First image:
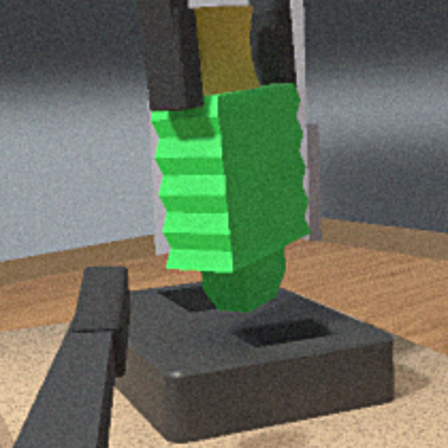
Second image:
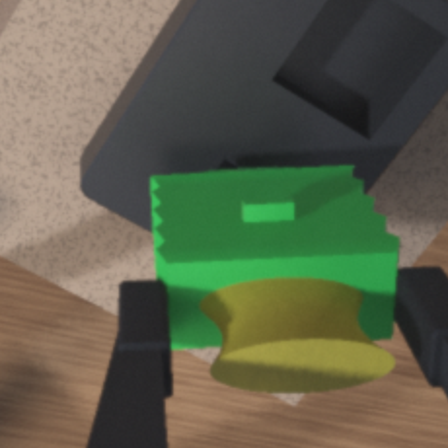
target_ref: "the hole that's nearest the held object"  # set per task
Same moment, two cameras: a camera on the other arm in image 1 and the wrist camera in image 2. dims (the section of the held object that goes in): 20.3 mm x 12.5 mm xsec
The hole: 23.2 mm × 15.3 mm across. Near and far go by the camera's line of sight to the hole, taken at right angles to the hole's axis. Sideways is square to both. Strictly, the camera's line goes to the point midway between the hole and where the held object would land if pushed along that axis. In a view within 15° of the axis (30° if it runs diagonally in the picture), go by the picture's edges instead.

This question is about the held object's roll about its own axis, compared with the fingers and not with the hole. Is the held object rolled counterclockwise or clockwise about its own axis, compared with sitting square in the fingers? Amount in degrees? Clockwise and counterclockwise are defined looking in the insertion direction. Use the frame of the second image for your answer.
0 degrees

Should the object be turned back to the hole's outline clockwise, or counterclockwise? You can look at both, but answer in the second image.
clockwise

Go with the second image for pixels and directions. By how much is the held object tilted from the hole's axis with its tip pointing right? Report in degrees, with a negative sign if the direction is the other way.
2

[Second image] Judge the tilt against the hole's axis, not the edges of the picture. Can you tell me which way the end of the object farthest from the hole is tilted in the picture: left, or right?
Left

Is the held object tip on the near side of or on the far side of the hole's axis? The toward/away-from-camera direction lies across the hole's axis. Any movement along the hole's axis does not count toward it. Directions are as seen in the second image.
near side

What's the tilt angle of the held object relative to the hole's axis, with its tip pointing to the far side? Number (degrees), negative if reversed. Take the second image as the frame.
3

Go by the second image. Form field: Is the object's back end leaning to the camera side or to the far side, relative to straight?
The back end leans 3° to the camera side.
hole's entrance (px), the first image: (285, 331)
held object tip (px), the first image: (247, 303)
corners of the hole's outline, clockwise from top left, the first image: (229, 330), (310, 318), (342, 333), (256, 347)
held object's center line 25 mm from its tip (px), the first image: (238, 204)
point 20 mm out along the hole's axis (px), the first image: (282, 252)
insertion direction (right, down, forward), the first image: [0.05, 0.99, 0.12]
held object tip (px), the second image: (243, 186)
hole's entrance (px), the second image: (248, 210)
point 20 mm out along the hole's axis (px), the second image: (264, 250)
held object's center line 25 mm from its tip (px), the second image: (258, 233)
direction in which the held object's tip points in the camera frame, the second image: [0.02, -0.39, 0.92]
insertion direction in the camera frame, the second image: [-0.03, -0.41, 0.91]
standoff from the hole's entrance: 6.8 mm
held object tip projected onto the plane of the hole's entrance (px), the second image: (238, 175)
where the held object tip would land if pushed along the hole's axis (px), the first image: (248, 329)
